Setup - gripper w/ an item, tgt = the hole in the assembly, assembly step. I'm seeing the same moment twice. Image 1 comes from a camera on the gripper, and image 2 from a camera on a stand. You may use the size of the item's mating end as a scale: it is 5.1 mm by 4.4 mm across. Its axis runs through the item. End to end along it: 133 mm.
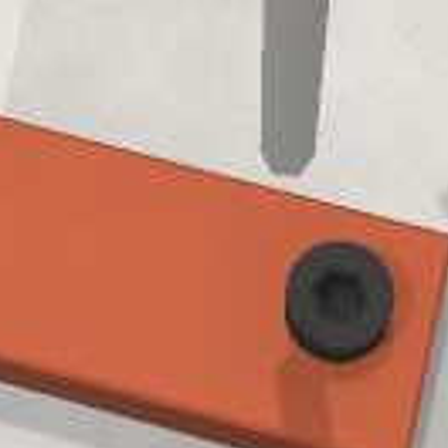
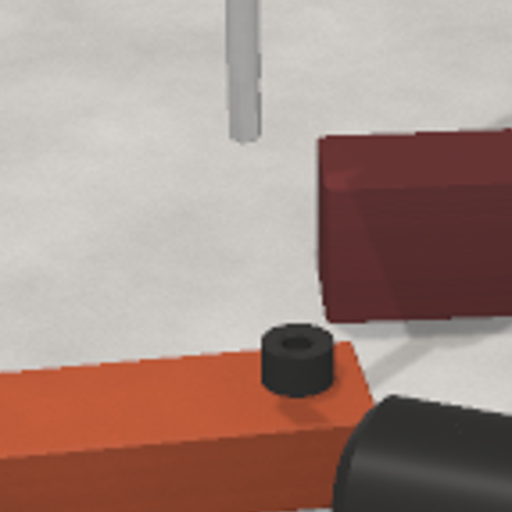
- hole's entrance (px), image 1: (340, 294)
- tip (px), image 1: (287, 153)
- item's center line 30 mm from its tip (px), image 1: (293, 43)
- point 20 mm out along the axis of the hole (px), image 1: (347, 246)
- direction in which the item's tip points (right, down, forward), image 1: [0.02, 0.48, 0.88]
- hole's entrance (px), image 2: (297, 340)
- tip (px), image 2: (245, 137)
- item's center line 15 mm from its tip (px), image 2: (243, 45)
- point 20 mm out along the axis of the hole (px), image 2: (296, 228)
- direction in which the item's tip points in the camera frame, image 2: [0.02, 0.82, 0.58]
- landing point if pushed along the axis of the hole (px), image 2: (249, 335)
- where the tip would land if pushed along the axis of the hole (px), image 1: (282, 247)
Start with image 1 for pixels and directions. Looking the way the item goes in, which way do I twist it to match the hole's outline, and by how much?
Clockwise, 8°
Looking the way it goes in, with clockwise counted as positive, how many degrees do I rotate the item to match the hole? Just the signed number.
+8
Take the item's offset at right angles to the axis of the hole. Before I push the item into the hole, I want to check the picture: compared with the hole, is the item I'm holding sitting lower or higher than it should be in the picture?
higher
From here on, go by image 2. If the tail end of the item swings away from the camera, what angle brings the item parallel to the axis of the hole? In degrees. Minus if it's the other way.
0
